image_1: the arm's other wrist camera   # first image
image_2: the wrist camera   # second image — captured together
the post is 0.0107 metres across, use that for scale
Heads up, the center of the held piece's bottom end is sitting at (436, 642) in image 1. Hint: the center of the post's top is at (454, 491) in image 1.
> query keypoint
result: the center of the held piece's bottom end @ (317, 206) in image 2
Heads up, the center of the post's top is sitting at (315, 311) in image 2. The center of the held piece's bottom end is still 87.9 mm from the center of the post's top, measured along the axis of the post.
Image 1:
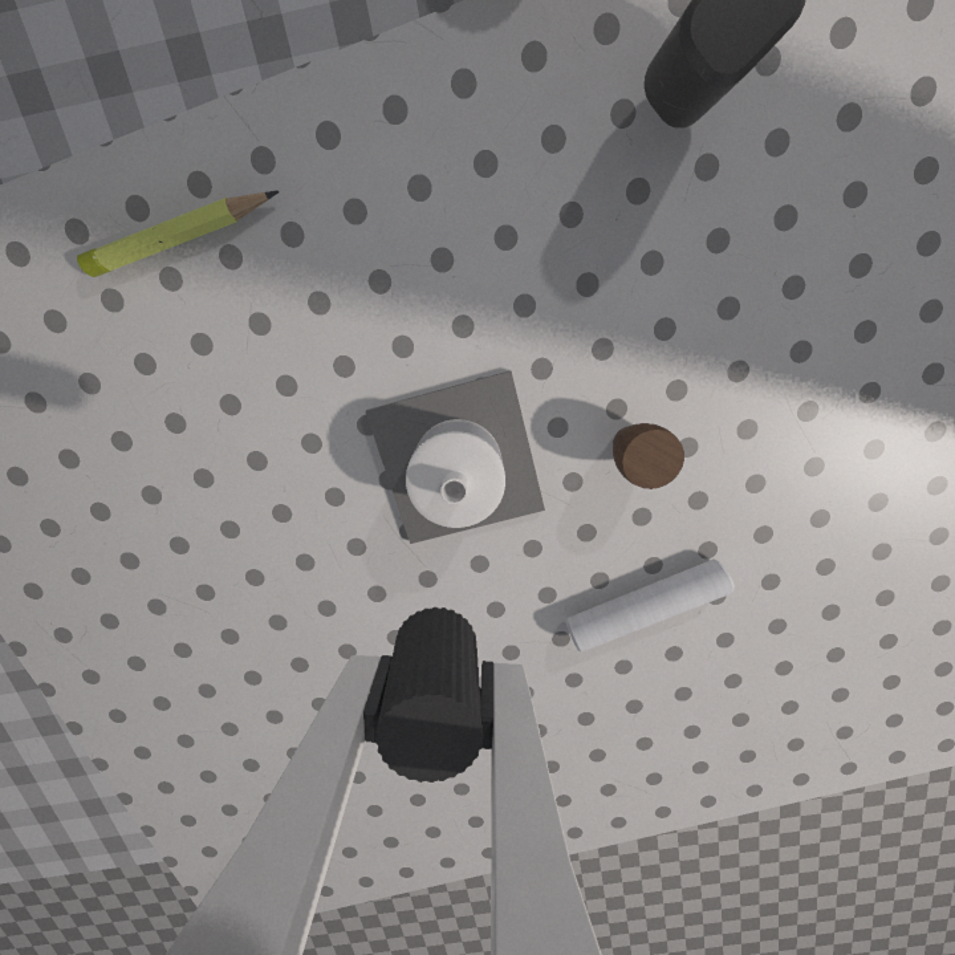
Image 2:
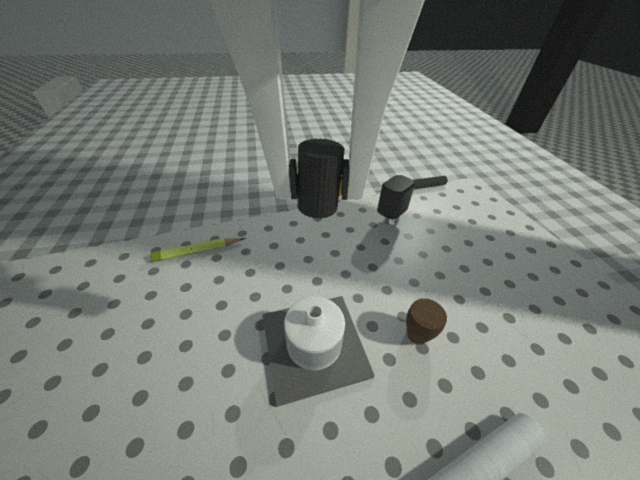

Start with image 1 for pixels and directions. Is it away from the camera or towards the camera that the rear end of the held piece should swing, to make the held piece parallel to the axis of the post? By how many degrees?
away, 2.4°
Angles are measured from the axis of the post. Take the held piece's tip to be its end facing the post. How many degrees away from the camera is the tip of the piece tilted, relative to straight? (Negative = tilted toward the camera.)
2.4°
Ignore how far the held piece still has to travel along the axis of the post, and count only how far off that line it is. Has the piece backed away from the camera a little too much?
Yes
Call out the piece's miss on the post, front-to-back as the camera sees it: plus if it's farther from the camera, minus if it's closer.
+3.8 mm
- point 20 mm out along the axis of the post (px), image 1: (451, 510)
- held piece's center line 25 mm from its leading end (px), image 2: (321, 150)
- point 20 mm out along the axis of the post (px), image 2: (315, 293)
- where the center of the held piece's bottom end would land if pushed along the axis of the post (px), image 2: (314, 316)
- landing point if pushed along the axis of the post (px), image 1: (453, 500)
